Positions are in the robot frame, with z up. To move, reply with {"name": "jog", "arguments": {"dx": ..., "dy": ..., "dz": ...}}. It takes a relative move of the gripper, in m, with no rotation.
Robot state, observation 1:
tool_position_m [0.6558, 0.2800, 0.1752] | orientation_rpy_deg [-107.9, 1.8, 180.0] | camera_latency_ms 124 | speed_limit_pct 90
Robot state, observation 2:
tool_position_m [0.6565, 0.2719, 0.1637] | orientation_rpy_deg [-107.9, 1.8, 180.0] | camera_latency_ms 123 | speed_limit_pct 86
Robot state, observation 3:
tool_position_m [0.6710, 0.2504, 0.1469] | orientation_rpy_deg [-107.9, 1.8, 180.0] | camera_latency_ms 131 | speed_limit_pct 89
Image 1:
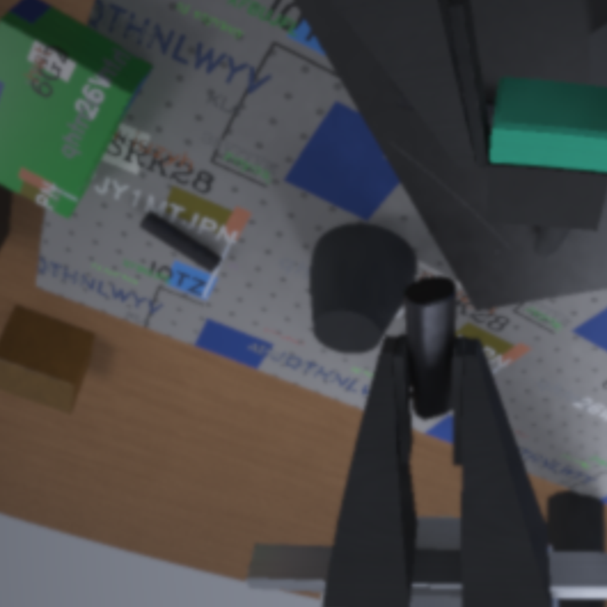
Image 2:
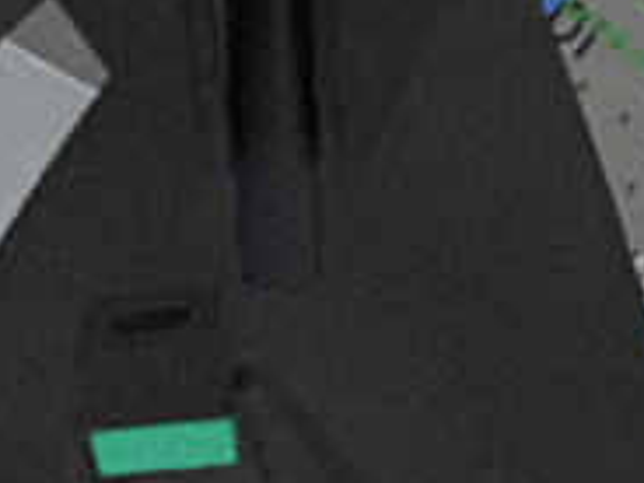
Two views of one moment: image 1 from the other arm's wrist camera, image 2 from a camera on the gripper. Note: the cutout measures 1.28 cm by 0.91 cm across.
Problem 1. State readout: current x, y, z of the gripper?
[0.6710, 0.2504, 0.1469]
